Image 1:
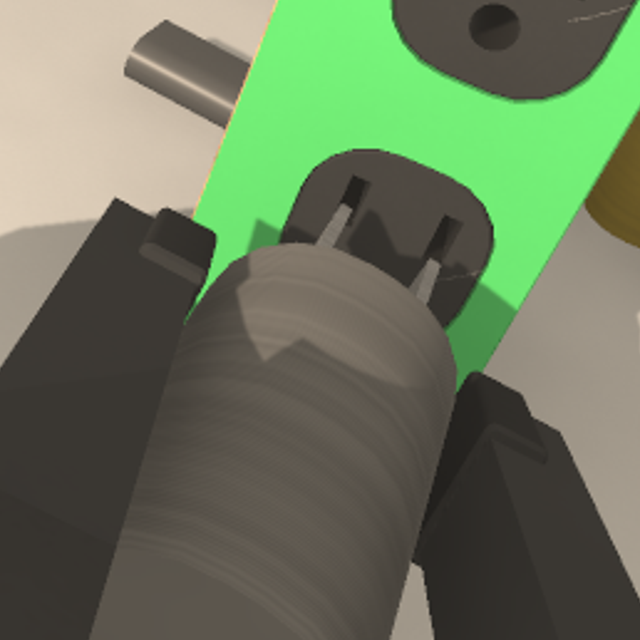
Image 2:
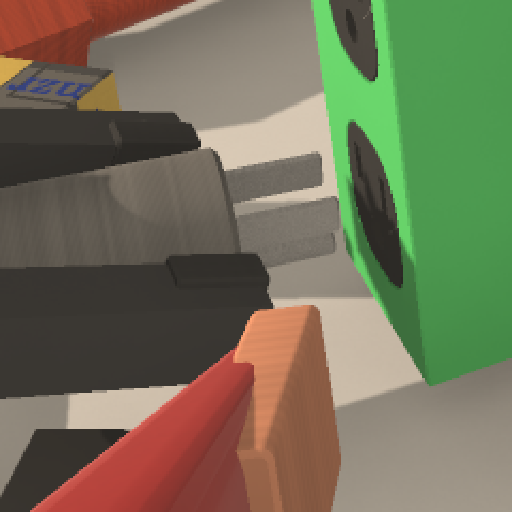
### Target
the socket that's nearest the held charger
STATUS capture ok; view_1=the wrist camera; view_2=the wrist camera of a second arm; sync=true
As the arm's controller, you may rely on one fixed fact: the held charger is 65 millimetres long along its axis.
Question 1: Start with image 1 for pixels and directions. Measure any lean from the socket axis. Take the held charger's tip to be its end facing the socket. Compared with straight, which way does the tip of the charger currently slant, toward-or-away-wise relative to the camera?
Away from the camera
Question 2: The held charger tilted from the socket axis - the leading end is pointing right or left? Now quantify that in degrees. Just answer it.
Right, 4.5°
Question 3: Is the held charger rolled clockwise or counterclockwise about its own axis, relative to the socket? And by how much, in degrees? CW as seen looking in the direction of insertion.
Clockwise, 6.8°
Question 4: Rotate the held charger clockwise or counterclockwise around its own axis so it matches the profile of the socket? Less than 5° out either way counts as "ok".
Counterclockwise
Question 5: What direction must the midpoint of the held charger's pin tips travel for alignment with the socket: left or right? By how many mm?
Right, 1.8 mm
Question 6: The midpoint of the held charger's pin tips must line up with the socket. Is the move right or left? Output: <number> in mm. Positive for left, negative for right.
-1.8
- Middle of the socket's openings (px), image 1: [382, 250]
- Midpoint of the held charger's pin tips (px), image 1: [359, 279]
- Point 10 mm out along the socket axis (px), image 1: [370, 295]
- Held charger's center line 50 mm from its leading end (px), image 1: [232, 558]
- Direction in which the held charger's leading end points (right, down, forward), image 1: [0.27, -0.39, 0.88]
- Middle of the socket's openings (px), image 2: [373, 204]
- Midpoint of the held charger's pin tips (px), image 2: [331, 213]
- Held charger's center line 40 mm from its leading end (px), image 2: [95, 263]
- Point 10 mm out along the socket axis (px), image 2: [319, 220]
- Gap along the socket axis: 7.2 mm
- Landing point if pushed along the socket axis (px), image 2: [370, 201]
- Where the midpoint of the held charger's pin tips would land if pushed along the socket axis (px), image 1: [369, 247]
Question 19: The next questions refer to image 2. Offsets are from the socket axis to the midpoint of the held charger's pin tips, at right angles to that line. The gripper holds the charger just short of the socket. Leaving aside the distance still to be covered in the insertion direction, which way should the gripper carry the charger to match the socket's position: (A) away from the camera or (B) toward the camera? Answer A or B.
B
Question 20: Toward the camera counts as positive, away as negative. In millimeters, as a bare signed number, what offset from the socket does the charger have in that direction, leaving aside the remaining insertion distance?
-1.7
